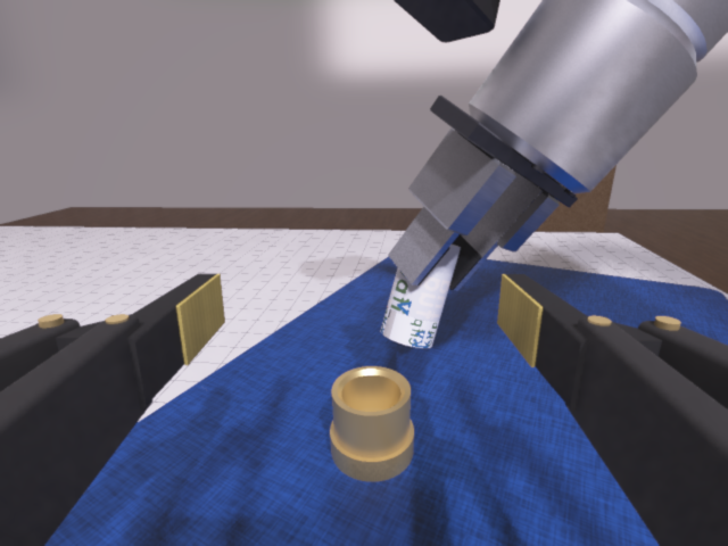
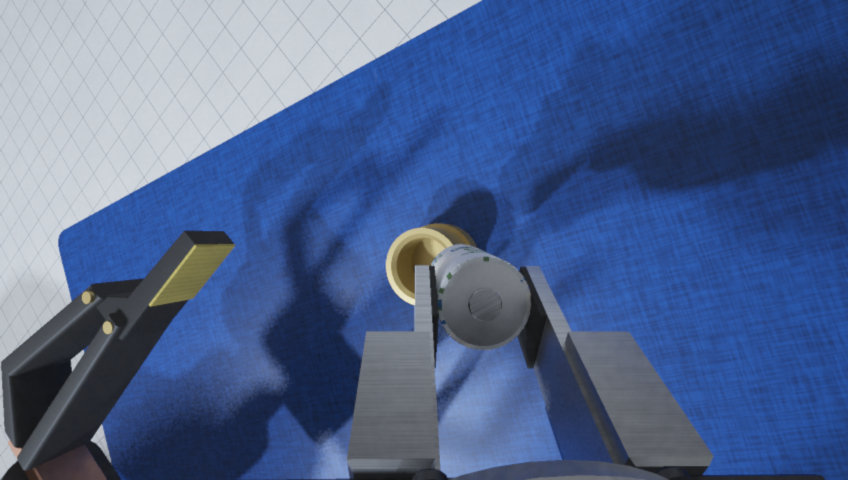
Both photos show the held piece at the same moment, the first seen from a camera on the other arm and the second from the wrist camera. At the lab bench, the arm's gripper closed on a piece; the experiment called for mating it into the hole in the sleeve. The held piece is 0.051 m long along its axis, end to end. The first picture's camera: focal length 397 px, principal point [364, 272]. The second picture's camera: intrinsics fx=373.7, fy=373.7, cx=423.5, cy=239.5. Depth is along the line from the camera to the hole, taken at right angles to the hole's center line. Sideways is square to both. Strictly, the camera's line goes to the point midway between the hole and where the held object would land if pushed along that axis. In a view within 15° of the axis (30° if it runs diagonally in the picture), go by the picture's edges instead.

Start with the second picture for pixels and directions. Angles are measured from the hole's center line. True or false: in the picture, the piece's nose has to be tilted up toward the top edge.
False
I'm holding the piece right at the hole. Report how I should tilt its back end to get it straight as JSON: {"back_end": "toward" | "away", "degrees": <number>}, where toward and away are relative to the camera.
{"back_end": "away", "degrees": 20}
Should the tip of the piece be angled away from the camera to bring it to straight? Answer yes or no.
no
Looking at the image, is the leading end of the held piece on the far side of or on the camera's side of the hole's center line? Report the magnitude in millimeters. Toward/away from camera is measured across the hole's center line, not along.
camera's side, 21 mm
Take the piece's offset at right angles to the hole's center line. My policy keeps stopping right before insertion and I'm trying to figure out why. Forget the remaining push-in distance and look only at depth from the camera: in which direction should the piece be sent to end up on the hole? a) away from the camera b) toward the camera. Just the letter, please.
a
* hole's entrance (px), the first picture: [371, 388]
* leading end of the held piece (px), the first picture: [405, 338]
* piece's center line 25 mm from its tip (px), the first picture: [419, 290]
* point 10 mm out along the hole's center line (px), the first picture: [370, 370]
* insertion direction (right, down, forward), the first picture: [0.02, 0.94, 0.35]
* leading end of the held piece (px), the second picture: [461, 276]
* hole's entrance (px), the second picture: [421, 267]
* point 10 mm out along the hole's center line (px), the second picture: [414, 269]
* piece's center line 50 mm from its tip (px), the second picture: [484, 304]
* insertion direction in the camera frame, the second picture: [0.34, -0.04, 0.94]
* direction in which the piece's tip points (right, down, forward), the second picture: [-0.03, -0.06, 1.00]
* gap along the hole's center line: 17 mm
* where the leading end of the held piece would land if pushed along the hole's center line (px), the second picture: [470, 270]
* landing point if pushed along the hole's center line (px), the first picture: [405, 369]
